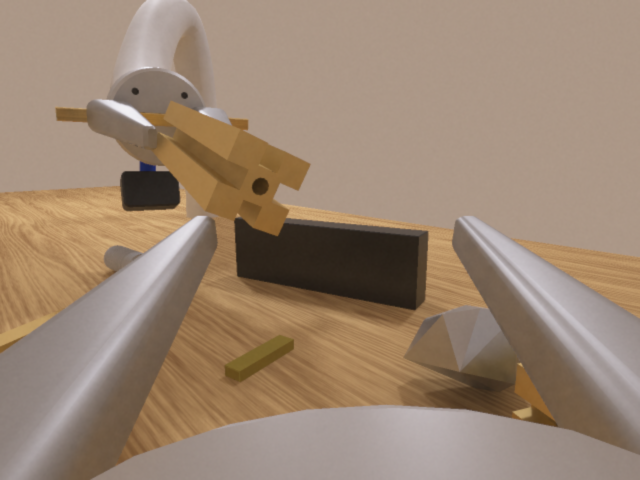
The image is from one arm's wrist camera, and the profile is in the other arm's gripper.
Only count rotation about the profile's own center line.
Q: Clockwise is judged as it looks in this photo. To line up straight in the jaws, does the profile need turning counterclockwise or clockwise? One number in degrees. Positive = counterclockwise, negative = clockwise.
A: 22

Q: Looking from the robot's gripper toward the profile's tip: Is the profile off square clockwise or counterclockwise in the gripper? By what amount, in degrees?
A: 22° counterclockwise

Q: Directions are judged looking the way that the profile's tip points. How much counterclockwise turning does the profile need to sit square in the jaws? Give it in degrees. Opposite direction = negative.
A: -22
